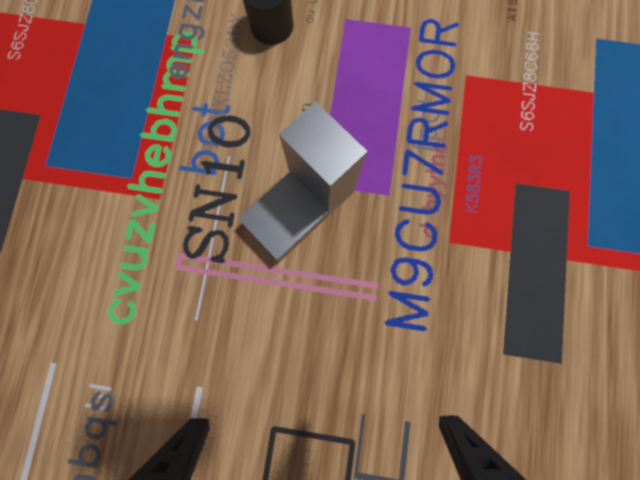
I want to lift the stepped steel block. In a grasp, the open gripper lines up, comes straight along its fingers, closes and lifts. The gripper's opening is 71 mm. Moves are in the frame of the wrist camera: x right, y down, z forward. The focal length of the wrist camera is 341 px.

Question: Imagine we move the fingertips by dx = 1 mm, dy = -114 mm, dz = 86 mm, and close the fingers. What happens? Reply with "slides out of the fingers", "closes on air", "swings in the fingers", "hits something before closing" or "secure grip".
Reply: swings in the fingers

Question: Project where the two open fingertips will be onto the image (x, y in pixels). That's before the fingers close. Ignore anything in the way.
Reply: [261, 138] and [386, 136]

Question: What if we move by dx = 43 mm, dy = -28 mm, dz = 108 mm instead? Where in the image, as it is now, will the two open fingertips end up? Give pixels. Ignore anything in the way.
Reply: [334, 286] and [447, 284]
